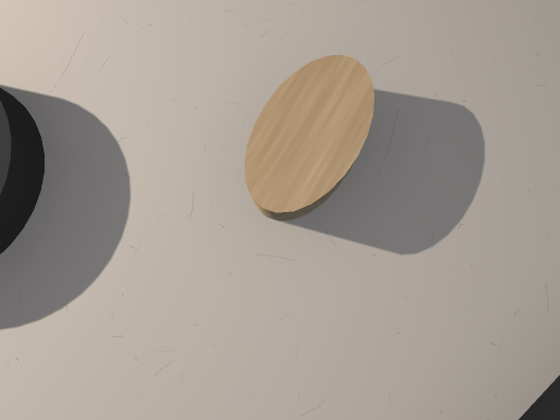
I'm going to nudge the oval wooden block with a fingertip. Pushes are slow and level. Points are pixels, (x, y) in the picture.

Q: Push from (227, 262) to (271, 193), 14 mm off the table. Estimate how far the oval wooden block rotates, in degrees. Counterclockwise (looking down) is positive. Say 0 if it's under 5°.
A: 0
